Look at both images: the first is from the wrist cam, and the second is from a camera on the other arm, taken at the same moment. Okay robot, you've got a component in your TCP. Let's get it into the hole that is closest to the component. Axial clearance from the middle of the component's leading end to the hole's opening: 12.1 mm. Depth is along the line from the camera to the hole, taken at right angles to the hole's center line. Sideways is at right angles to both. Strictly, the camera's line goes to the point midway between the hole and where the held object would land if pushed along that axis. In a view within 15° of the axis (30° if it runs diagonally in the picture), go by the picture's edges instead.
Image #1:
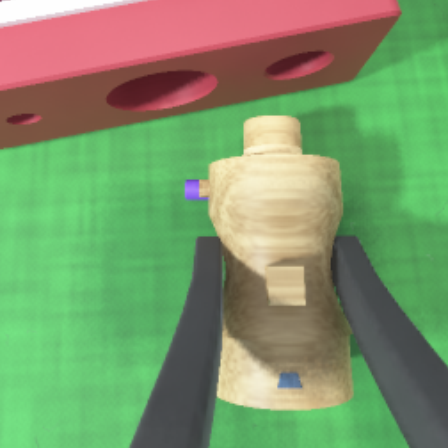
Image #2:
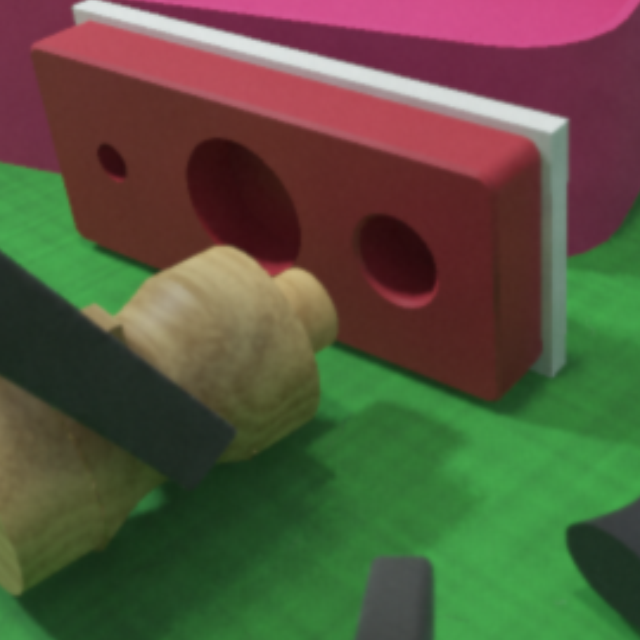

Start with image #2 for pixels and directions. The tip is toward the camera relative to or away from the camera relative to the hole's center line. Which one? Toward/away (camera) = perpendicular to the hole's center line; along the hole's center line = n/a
away

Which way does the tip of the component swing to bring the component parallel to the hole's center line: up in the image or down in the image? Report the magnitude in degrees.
up, 8°

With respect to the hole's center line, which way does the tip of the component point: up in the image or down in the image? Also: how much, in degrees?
down, 8°

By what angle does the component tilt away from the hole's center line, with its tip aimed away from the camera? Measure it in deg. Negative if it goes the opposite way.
-7
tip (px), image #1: (271, 122)
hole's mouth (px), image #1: (298, 66)
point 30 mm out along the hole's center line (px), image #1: (328, 178)
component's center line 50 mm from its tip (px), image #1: (279, 328)
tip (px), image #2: (311, 306)
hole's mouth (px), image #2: (394, 261)
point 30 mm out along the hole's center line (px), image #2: (279, 352)
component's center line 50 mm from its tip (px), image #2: (47, 452)
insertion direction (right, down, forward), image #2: [0.54, -0.46, 0.70]
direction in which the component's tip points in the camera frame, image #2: [0.69, -0.40, 0.60]
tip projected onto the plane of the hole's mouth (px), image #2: (354, 273)
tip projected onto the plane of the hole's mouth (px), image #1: (261, 80)

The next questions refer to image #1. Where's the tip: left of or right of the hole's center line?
left

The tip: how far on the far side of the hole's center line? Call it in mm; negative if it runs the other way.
4.0

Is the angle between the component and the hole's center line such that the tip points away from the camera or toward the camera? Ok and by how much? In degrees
away, 2°
